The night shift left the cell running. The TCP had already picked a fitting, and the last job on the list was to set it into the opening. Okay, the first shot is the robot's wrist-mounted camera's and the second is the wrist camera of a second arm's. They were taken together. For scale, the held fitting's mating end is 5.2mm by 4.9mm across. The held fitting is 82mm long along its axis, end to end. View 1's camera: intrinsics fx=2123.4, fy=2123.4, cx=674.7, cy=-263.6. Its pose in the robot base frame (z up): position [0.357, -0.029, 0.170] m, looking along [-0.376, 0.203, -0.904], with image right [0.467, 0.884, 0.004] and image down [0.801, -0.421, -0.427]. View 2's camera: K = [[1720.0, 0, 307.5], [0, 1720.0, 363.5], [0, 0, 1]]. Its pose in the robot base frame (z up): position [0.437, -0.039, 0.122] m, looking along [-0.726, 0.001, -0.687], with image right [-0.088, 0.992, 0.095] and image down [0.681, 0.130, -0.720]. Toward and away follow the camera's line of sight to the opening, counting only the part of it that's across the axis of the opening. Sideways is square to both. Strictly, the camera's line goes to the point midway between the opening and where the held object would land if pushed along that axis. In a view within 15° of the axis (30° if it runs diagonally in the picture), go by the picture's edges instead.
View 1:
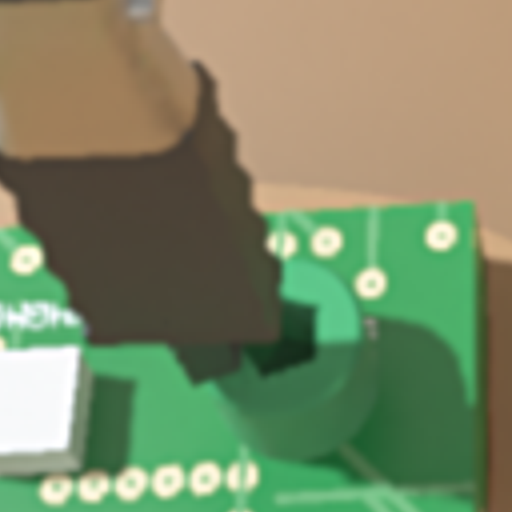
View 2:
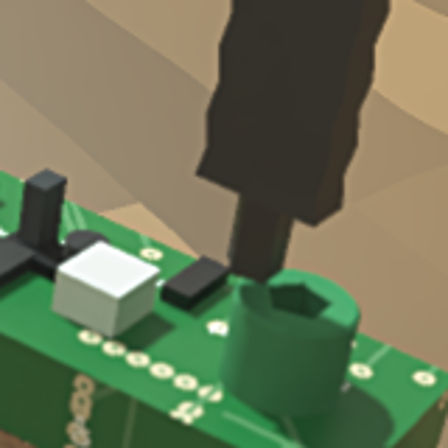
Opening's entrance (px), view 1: (279, 334)
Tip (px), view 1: (210, 350)
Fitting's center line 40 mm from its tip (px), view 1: (71, 56)
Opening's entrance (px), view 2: (298, 299)
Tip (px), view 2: (252, 269)
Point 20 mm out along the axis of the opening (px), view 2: (346, 94)
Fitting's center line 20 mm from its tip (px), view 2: (296, 60)
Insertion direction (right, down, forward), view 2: [-0.20, 0.83, 0.53]
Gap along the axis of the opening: 0.20 cm
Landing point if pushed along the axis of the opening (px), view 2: (248, 287)
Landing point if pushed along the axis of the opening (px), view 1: (215, 362)
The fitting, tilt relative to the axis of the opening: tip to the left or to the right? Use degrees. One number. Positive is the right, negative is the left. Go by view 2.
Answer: 0
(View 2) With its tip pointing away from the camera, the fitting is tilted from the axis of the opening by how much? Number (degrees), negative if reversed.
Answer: 0
